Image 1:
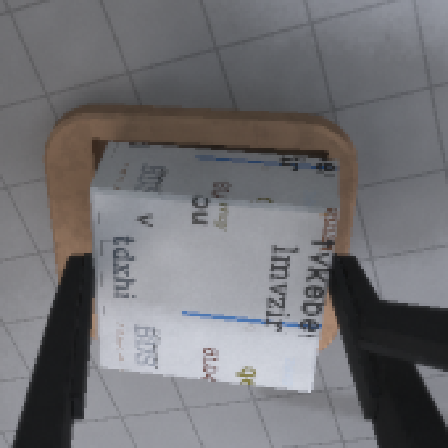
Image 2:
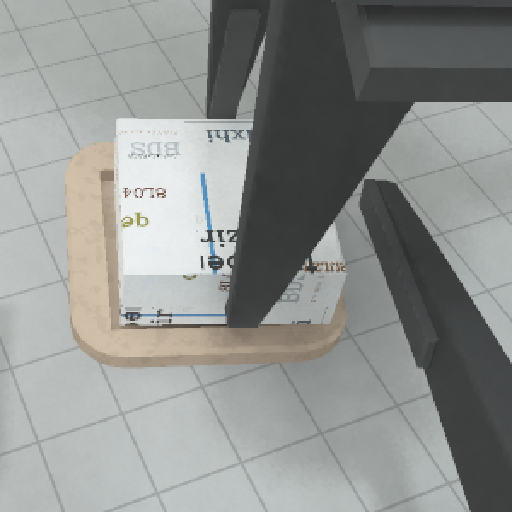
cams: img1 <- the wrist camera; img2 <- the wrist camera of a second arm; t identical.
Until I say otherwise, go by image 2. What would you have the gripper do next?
Shift the held workpiece 2 mm left and 2 mm to the far side. Then push it straight in.
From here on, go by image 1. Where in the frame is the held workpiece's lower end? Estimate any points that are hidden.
x=216, y=241
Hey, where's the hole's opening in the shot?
x=206, y=242
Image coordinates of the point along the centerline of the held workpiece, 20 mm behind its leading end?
x=206, y=298
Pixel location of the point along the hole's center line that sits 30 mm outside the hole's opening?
x=189, y=329
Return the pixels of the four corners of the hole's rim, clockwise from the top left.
x=91, y=138, x=329, y=151, x=310, y=335, x=105, y=317
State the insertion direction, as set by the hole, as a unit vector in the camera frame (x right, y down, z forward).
[0.17, -0.57, 0.80]
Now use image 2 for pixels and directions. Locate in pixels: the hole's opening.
x=206, y=241
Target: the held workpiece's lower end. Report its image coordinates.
x=214, y=244
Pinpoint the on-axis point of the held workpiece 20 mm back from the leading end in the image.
x=224, y=188
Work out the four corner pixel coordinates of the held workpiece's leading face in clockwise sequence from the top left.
x=117, y=176, x=292, y=176, x=324, y=322, x=124, y=323
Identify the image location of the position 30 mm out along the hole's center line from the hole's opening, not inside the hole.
x=220, y=155
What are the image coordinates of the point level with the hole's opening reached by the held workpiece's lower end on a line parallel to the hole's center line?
x=213, y=249
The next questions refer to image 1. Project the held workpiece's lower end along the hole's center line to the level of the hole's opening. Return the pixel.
x=217, y=237
